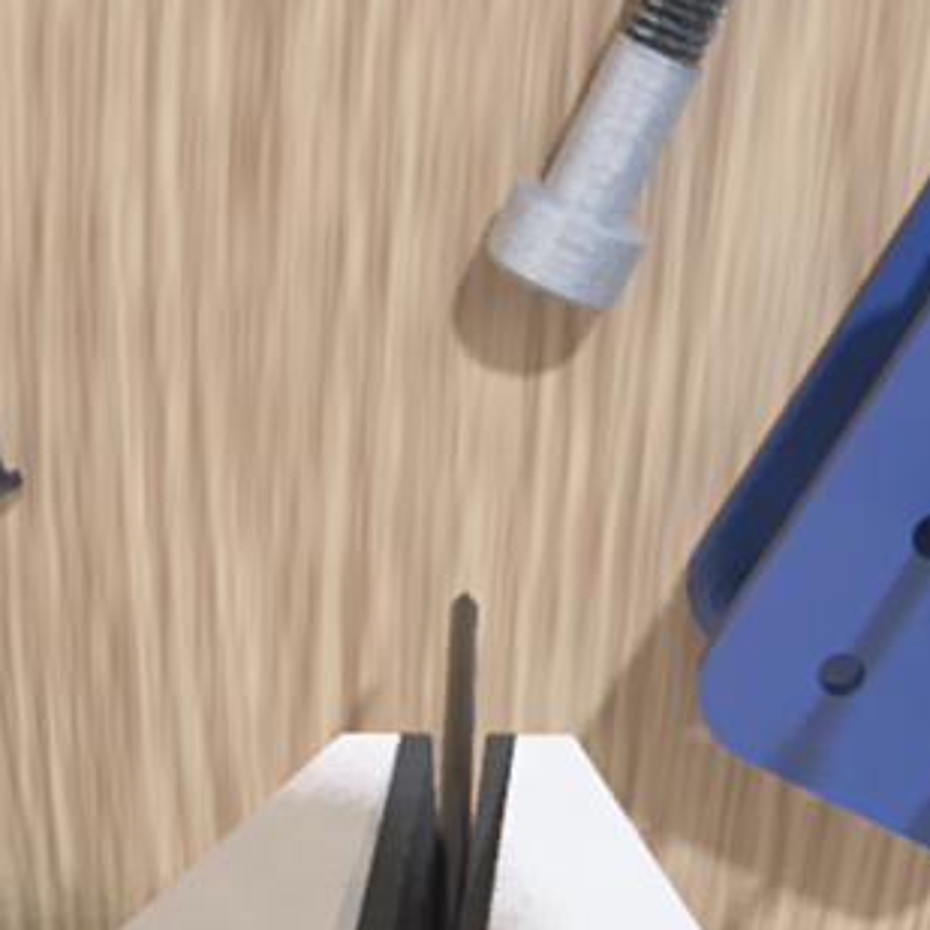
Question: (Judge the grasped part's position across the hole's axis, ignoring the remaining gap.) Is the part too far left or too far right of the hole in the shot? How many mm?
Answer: Left, 30.0 mm

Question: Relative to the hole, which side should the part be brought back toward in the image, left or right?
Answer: Right

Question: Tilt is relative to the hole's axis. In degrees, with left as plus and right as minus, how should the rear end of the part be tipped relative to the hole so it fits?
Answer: +4°

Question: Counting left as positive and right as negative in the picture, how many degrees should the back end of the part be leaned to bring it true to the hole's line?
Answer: 4°

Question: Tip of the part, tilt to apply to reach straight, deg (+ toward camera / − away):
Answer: 2°

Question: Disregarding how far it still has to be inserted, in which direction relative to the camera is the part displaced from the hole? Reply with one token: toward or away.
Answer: toward

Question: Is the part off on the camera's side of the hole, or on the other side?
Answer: the camera's side

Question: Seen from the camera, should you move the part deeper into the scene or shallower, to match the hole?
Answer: Deeper
